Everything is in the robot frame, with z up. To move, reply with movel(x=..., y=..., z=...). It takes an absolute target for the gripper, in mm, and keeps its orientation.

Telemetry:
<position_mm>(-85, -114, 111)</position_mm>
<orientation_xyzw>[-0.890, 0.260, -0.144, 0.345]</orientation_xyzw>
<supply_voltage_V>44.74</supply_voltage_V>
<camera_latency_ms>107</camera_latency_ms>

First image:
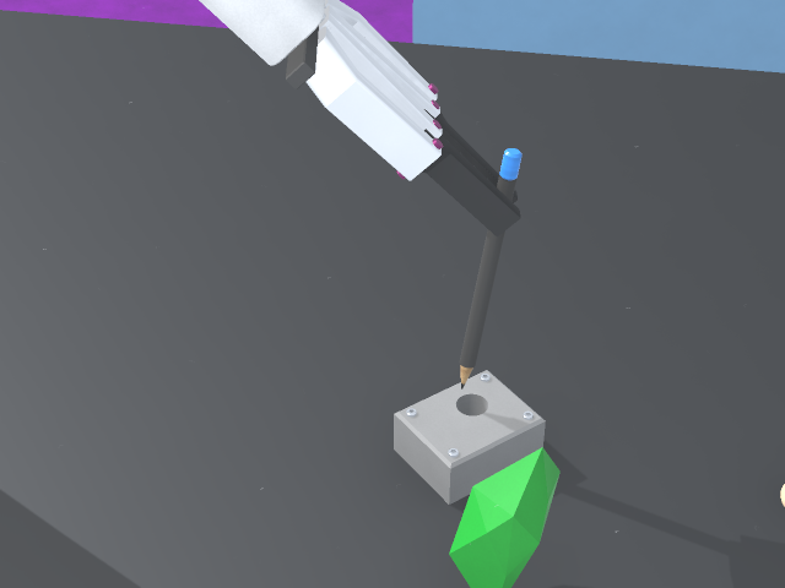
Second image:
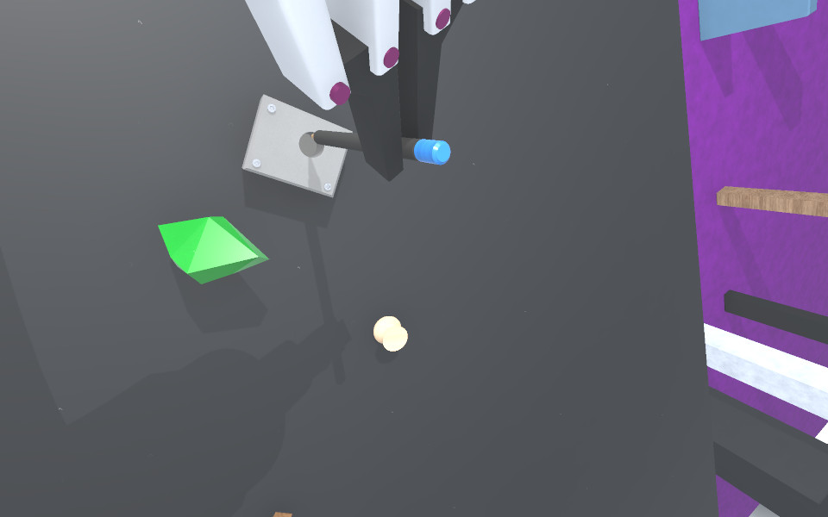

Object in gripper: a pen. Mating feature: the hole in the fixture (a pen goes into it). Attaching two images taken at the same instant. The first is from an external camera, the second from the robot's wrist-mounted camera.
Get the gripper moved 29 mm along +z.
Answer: movel(x=-85, y=-114, z=140)
